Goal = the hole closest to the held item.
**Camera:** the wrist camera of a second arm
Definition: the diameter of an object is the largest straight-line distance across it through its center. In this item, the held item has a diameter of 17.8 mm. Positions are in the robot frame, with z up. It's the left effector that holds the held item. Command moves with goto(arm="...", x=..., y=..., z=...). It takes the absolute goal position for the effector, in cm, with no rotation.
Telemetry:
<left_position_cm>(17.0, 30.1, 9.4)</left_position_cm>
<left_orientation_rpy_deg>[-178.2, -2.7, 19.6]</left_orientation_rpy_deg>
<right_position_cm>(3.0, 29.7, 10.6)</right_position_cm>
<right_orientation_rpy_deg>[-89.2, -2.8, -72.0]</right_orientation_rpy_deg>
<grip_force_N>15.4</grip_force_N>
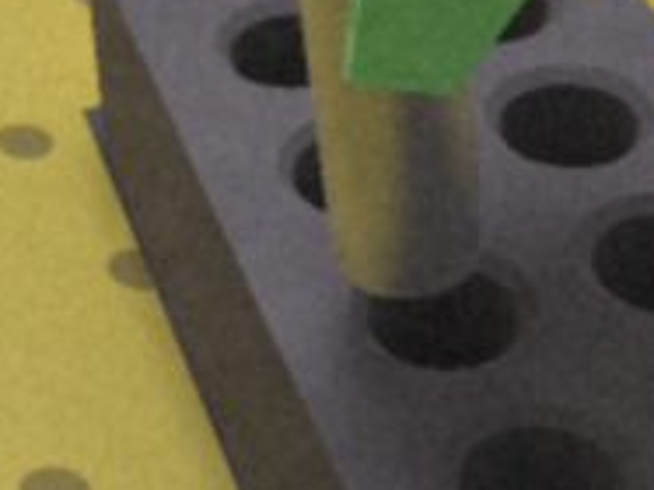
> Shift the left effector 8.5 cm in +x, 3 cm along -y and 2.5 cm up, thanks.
goto(arm="left", x=25.5, y=27.1, z=11.9)
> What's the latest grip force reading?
15.4 N
